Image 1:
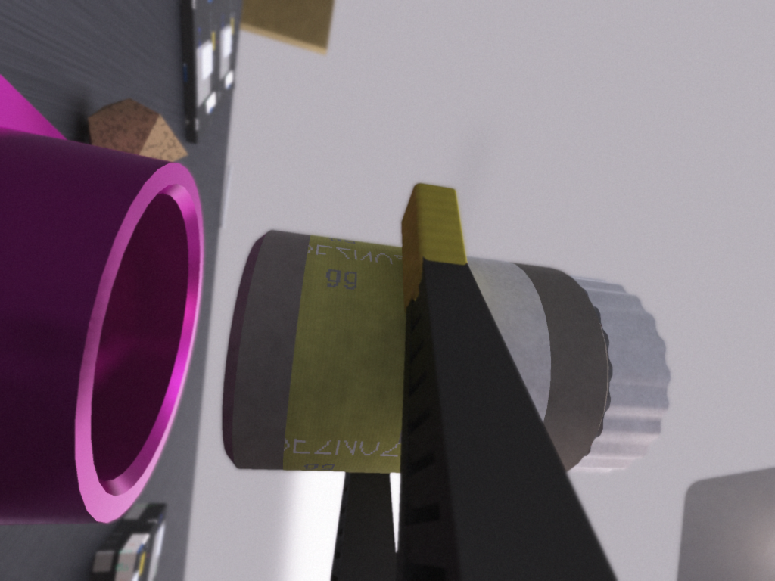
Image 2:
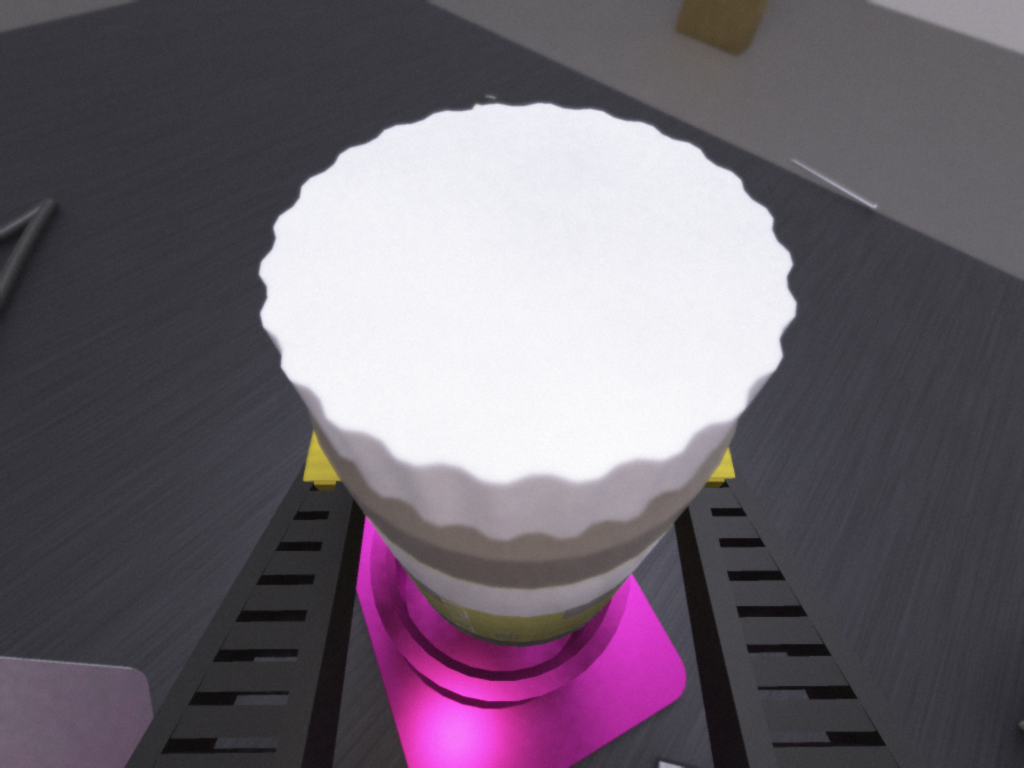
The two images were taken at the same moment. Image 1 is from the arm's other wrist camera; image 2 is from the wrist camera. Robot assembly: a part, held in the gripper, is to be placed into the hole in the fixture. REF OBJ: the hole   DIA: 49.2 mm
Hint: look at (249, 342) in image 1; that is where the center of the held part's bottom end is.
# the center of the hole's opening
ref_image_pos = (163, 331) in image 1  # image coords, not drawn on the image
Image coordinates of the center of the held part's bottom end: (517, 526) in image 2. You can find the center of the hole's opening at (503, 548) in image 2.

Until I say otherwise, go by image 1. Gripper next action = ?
Tilt the part's tail end 5° to the far side, pivoting on its leading end. Move the part 1.7 mm to the near side. Then push it straight in.
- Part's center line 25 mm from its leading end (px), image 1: (373, 353)
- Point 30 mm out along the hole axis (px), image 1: (326, 347)
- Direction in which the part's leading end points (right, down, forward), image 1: [-0.98, -0.11, -0.18]
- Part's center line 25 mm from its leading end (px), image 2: (518, 478)
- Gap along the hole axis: 15.0 mm
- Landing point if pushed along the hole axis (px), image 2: (510, 548)
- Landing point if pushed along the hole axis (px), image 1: (165, 334)

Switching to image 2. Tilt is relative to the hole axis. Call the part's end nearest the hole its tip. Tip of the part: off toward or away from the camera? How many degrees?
Away, 3°

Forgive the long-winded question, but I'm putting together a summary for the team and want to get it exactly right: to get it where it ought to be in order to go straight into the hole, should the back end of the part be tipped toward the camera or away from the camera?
Away
